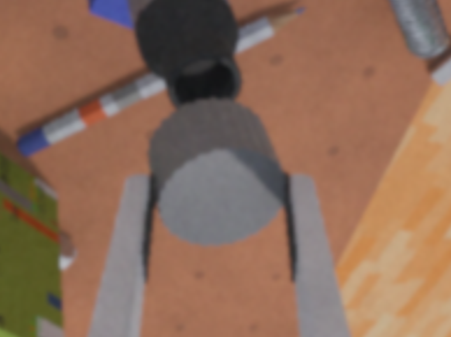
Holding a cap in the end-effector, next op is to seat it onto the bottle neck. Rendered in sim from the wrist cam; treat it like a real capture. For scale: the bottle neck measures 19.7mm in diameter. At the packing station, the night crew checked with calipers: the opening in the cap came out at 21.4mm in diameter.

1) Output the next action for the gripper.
Shift the cap 4.0 mm right and 3.4 mm to the far side. Then push it straight on.
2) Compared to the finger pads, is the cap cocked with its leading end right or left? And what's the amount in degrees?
12.0° left
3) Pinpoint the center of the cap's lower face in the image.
(207, 148)
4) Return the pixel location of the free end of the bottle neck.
(205, 87)
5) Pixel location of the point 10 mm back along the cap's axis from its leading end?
(216, 177)
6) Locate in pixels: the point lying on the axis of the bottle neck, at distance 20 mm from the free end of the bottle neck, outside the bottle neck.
(221, 134)
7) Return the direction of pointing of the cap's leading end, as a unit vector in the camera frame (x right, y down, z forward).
[-0.21, -0.63, 0.75]
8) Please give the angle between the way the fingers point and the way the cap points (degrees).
12.0
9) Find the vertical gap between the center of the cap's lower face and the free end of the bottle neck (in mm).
27.2
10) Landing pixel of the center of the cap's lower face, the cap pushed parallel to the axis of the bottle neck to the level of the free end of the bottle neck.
(186, 81)
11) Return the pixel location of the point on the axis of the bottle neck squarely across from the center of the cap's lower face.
(228, 153)
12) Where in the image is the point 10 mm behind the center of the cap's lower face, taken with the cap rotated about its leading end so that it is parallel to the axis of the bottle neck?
(216, 177)
